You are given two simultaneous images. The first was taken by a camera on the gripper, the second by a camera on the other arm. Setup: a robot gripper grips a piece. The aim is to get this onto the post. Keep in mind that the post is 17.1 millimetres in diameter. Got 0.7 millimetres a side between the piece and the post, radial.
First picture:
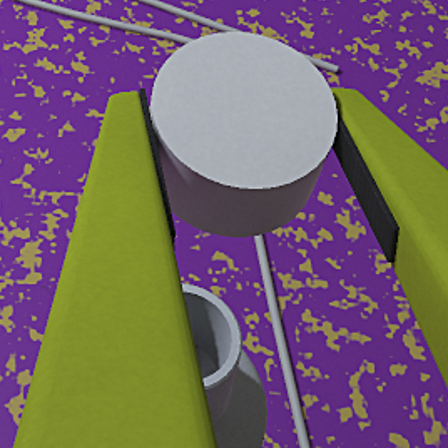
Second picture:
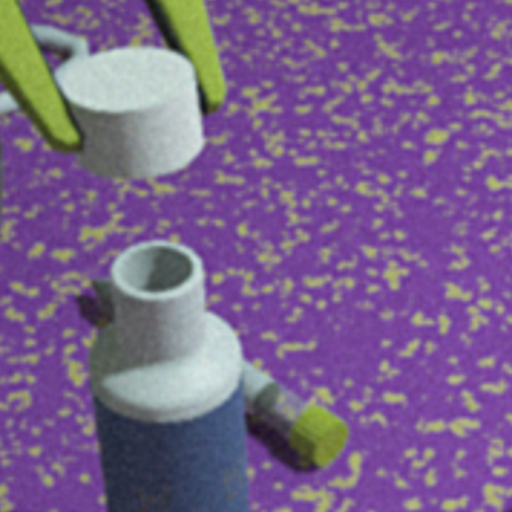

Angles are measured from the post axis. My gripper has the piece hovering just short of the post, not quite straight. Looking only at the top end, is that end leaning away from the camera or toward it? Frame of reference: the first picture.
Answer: Toward the camera.
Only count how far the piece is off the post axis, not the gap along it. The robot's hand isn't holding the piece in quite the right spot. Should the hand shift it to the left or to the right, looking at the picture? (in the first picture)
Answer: It should shift it to the left.
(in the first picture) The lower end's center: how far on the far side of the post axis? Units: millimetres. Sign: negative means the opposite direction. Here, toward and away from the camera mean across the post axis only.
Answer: 8.1
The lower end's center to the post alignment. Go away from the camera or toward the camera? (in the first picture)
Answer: toward
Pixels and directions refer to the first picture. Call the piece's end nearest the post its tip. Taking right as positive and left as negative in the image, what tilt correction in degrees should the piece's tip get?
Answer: 2.3°
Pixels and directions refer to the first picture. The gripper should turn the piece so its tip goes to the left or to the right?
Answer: So the tip goes to the right.
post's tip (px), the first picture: (183, 334)
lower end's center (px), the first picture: (228, 159)
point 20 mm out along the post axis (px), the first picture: (195, 265)
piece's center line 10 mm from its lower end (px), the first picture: (239, 120)
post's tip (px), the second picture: (156, 268)
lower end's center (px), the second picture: (138, 147)
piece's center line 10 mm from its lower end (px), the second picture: (130, 95)
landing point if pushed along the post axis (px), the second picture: (153, 297)
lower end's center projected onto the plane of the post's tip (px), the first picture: (203, 289)
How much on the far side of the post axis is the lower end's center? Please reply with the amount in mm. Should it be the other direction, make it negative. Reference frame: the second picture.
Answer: -8.2
